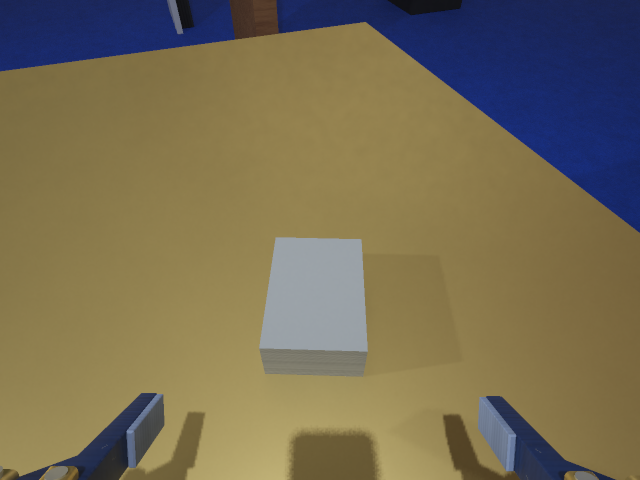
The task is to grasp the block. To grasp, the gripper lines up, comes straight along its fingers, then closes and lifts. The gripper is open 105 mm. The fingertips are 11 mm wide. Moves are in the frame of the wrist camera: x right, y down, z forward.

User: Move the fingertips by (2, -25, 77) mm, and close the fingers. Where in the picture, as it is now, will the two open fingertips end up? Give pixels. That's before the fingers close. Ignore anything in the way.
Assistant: (225, 299) and (423, 300)

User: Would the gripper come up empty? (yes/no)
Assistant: no

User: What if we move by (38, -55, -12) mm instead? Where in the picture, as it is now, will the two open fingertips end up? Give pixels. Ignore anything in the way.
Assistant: (274, 244) and (620, 246)

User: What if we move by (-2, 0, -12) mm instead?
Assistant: (143, 426) and (488, 429)

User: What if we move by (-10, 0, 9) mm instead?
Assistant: (147, 398) and (440, 400)

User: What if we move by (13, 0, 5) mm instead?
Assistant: (208, 402) and (510, 405)

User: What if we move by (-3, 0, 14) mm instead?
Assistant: (172, 393) and (455, 396)
